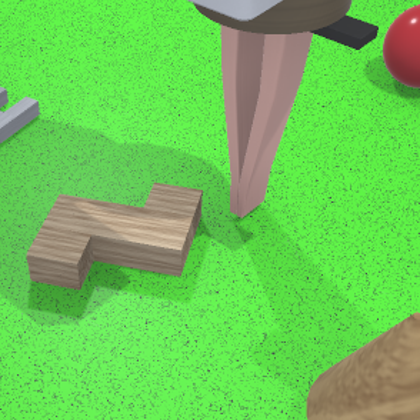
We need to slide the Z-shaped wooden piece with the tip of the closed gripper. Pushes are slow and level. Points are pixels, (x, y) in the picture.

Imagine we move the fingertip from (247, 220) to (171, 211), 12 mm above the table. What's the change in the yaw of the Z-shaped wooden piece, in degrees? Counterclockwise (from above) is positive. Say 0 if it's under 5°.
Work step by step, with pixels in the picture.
In the picture, it goes mostly left.
The center of mass is at (118, 234).
The push's line passes above the center of mass.
Pushing left, above the center of mass, turns it counterclockwise.
Answer: 10
